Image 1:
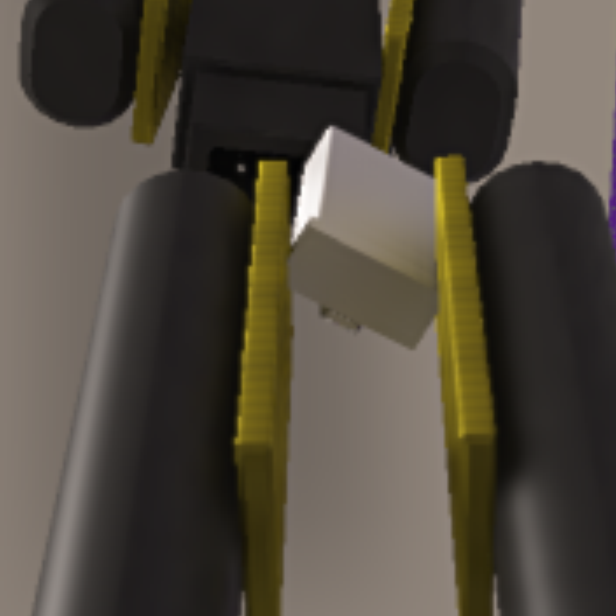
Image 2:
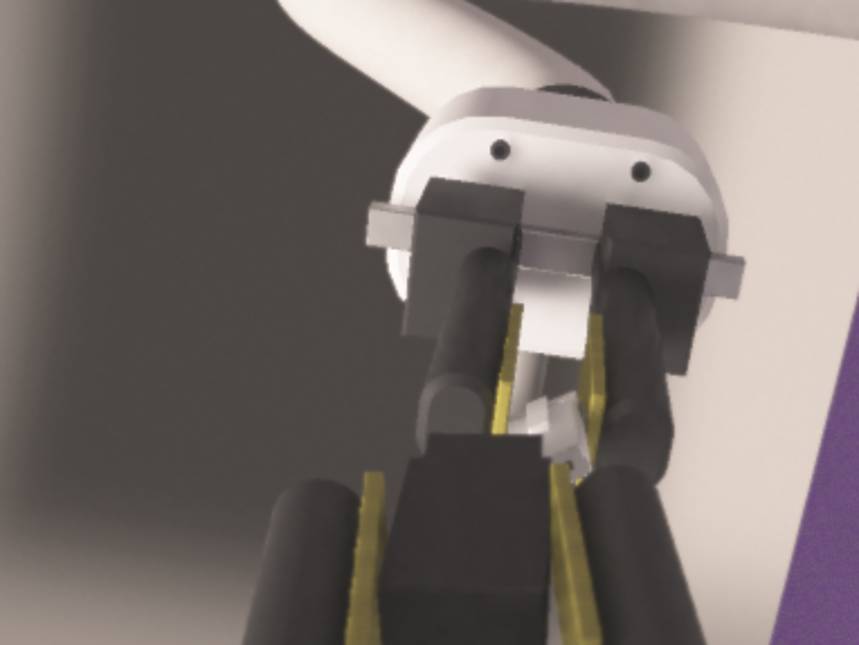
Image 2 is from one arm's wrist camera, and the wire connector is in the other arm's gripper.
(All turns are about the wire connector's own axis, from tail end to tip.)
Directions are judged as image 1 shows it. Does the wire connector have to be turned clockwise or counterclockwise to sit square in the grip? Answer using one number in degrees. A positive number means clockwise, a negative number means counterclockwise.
-30
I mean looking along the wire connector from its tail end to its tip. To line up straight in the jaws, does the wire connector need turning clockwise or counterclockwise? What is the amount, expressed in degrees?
counterclockwise, 30 degrees
